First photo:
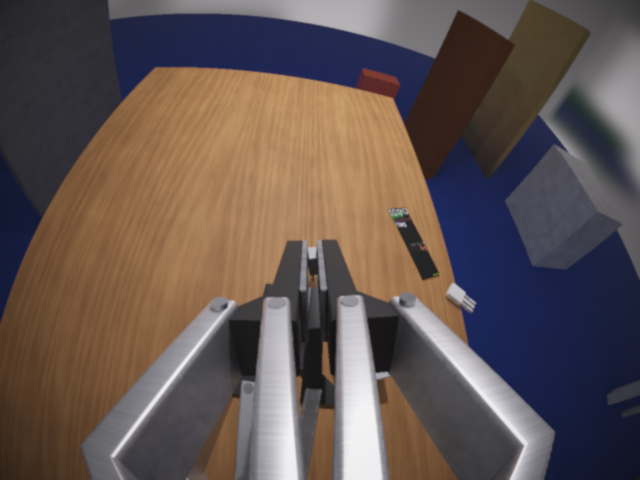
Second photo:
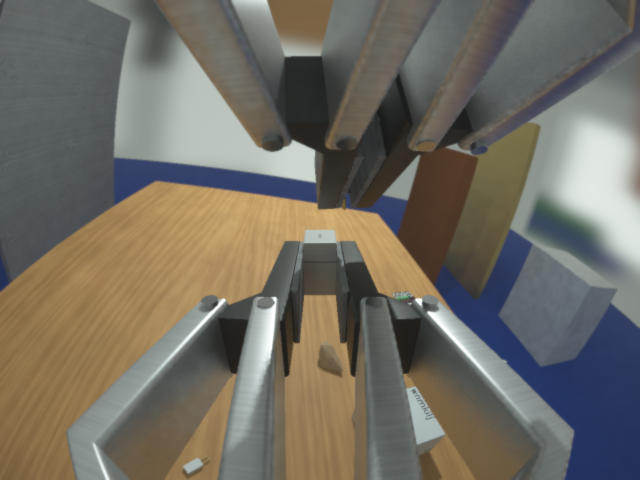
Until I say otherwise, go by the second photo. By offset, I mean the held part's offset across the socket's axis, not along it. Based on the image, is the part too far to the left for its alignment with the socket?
No
